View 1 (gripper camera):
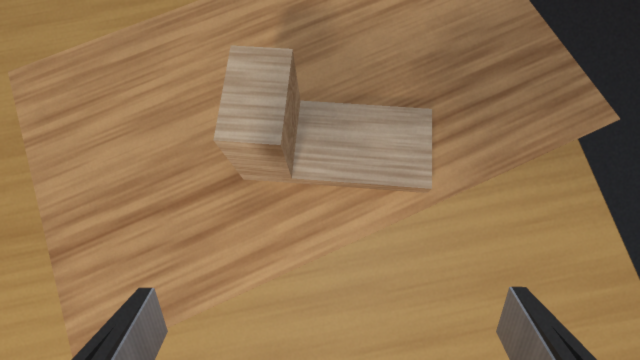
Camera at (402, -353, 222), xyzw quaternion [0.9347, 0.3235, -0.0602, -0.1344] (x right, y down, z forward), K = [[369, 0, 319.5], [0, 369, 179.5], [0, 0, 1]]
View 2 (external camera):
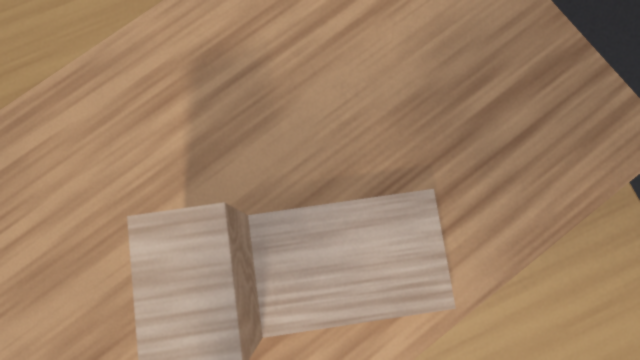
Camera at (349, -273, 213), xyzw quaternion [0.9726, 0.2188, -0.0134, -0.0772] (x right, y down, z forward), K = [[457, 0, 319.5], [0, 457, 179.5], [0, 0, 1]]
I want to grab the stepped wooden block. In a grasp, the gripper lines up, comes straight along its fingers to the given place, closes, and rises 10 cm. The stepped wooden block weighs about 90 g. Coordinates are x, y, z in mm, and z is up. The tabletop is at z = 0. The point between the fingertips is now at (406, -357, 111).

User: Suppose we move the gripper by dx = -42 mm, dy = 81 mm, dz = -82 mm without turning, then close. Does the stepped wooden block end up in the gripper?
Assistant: No.

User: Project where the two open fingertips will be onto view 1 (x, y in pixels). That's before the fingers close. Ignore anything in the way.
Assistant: (273, 137) and (445, 135)
